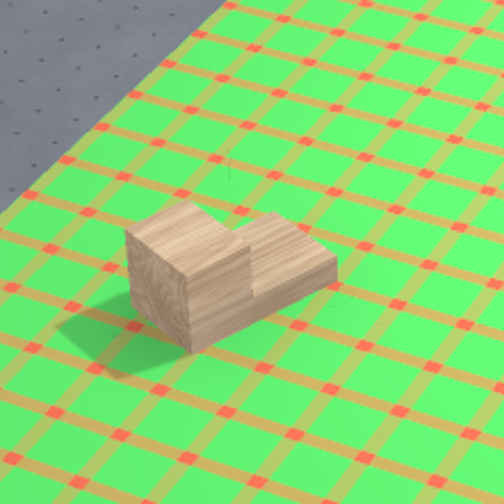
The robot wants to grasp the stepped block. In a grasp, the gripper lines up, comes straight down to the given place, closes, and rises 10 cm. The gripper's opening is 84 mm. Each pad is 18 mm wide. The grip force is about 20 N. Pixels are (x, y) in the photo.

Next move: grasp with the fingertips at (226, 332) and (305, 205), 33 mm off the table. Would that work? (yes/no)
no
